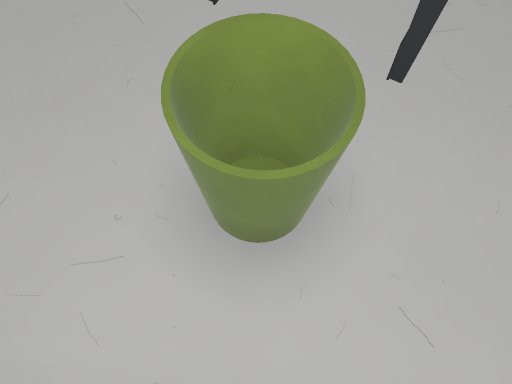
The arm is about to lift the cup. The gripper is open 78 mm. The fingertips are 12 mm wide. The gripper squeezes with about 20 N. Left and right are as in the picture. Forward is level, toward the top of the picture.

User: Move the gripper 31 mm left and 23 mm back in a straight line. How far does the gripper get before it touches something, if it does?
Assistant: About 12 mm
